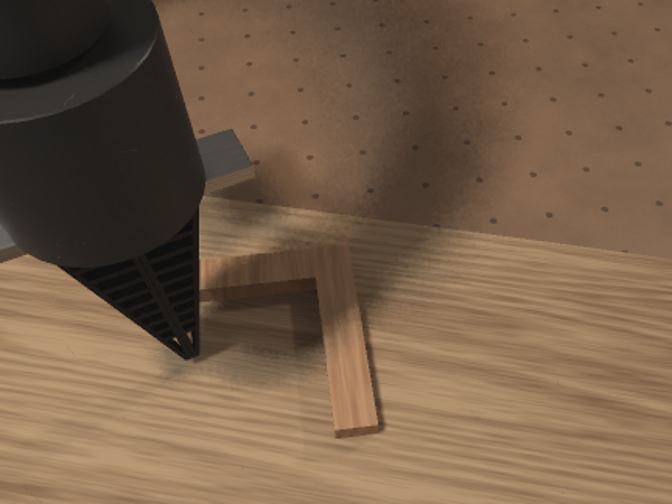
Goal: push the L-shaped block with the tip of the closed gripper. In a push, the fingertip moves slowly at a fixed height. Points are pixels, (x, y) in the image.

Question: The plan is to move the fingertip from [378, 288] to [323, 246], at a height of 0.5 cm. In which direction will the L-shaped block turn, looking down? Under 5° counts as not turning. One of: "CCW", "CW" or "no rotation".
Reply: CCW
